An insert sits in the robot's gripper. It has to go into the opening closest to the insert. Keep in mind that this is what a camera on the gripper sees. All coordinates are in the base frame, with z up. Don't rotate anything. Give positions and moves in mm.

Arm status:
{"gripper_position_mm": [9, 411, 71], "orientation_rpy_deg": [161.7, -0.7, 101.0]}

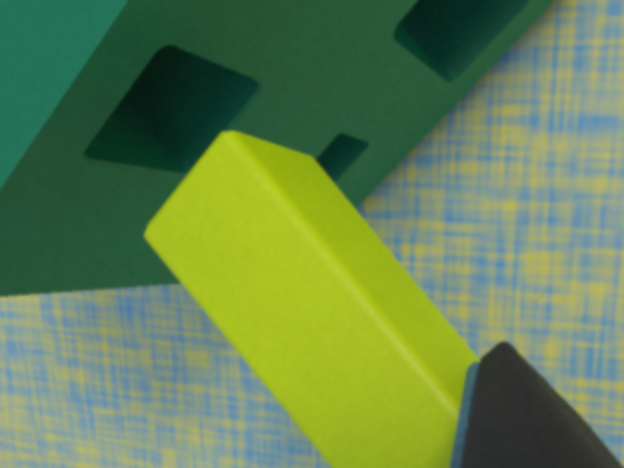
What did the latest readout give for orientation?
[161.7, -0.7, 101.0]

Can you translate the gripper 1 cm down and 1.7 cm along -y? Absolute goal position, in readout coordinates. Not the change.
[9, 394, 61]
